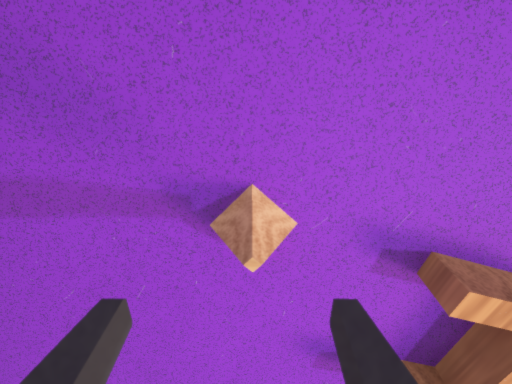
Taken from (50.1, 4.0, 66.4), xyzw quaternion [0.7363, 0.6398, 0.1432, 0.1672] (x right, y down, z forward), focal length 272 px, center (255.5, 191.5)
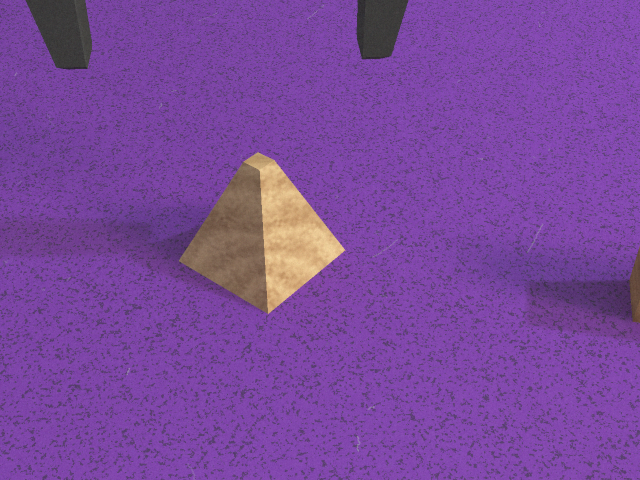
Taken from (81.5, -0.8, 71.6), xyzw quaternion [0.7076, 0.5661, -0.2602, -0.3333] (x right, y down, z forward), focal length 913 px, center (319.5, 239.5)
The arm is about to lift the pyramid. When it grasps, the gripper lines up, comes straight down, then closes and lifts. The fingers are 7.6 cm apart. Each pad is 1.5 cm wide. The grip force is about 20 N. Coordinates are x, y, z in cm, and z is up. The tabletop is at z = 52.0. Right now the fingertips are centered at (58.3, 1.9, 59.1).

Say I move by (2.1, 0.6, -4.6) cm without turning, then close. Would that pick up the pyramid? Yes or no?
No

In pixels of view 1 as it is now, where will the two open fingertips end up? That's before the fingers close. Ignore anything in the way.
(186, 267) and (322, 267)

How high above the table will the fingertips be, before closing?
2.4 cm

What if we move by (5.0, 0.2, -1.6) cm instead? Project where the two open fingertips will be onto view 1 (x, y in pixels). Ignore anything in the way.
(179, 353) and (330, 354)

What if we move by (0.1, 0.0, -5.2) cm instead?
(170, 233) and (307, 233)

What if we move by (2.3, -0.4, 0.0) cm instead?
(139, 351) and (322, 351)

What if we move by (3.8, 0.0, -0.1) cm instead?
(160, 369) and (332, 370)

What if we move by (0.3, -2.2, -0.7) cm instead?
(88, 305) and (273, 305)

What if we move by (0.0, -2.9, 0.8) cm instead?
(42, 335) and (254, 336)

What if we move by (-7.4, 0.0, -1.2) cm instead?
(62, 102) and (316, 102)
